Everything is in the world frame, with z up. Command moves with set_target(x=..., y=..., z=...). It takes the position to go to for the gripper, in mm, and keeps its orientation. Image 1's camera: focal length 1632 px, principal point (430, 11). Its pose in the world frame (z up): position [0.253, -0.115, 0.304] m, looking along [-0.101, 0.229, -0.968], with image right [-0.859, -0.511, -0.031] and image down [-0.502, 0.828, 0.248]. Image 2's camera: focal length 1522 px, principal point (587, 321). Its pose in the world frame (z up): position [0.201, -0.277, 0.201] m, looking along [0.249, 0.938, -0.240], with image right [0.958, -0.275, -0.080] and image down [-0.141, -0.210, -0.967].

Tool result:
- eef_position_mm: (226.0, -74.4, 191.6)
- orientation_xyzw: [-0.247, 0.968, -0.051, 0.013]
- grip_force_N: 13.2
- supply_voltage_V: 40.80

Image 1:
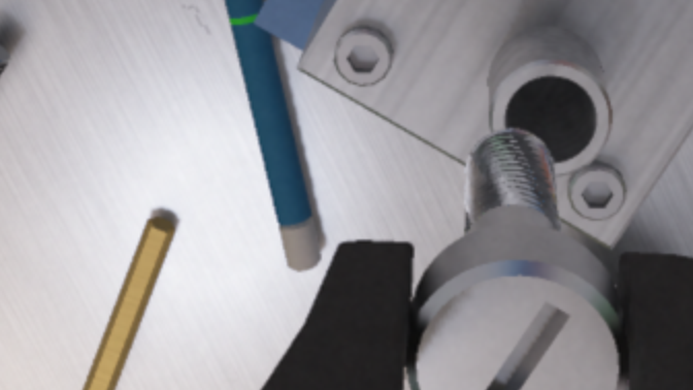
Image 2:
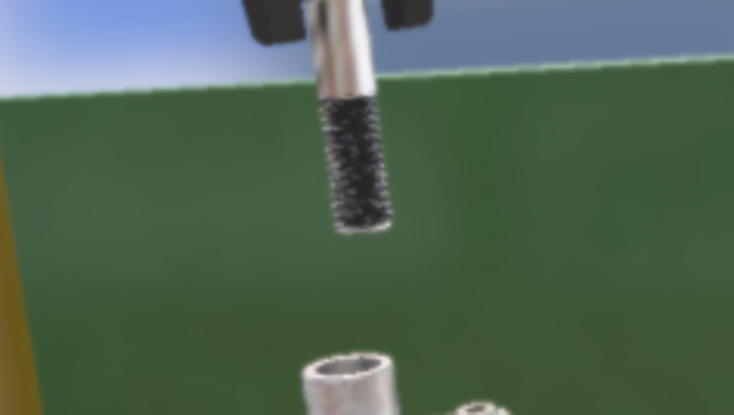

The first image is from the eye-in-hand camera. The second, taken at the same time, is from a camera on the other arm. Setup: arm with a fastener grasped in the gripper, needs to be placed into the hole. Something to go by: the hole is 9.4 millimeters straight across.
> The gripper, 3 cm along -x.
set_target(x=196.0, y=-74.4, z=191.6)
